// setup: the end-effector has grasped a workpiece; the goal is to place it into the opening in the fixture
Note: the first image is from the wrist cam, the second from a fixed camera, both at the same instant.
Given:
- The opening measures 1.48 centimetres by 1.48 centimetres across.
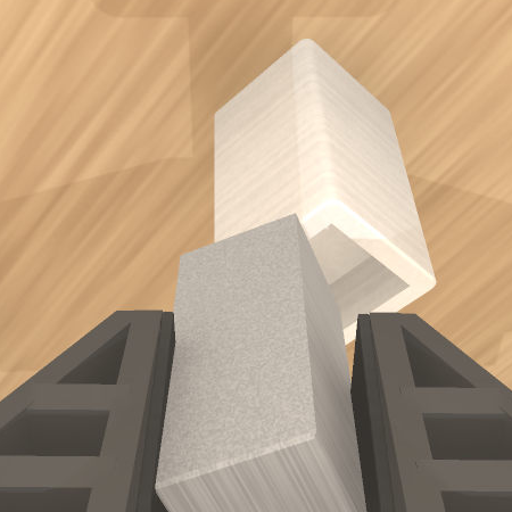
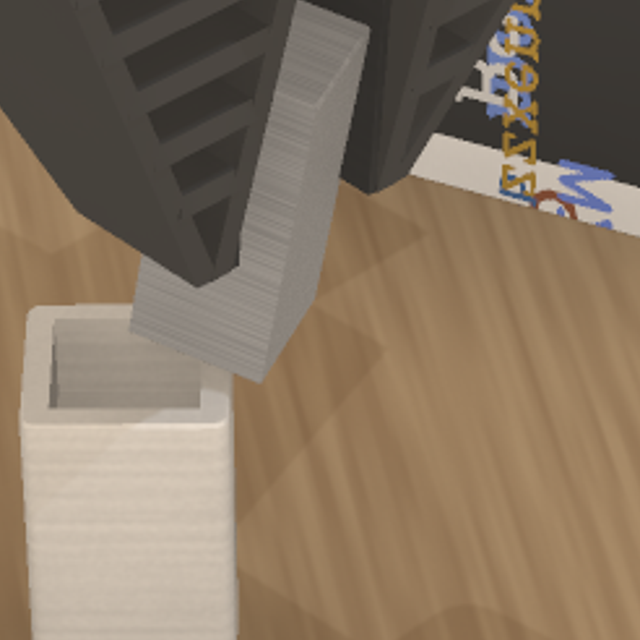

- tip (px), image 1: (261, 281)
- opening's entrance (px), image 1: (326, 287)
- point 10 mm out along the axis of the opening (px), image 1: (334, 349)
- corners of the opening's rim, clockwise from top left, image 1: (241, 288), (331, 223), (410, 285), (321, 344)
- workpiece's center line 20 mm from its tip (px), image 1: (264, 395)
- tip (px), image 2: (221, 317)
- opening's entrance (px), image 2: (126, 363)
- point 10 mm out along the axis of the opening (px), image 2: (123, 279)
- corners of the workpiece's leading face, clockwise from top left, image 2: (184, 249), (314, 301), (260, 386), (128, 333)
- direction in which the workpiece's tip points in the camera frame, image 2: [-0.16, 0.67, 0.72]
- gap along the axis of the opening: 3.9 mm
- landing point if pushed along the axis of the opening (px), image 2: (222, 349)
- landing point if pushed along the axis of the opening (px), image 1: (260, 258)

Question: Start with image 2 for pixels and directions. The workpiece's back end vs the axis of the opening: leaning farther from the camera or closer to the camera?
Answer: closer

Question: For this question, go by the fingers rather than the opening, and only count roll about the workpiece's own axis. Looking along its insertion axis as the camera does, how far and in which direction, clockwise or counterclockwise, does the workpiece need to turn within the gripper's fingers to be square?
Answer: It needs to turn 23.2° clockwise in the fingers.

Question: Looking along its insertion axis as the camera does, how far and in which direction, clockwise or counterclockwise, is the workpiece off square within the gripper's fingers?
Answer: It's 23.2° counterclockwise off square in the fingers.

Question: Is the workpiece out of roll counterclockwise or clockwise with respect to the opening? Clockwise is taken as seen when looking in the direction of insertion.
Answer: clockwise

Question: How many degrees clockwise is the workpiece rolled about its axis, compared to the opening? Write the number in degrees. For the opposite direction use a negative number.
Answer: 21.8

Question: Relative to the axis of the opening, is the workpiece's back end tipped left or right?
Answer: right

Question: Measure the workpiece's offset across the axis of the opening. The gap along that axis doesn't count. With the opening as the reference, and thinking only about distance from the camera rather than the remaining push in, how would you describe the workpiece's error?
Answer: Further from the camera than the target

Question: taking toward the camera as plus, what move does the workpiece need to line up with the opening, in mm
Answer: +1.8 mm

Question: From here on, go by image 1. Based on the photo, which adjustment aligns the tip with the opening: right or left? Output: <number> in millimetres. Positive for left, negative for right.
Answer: -7.6

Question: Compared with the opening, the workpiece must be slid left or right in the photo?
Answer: Right
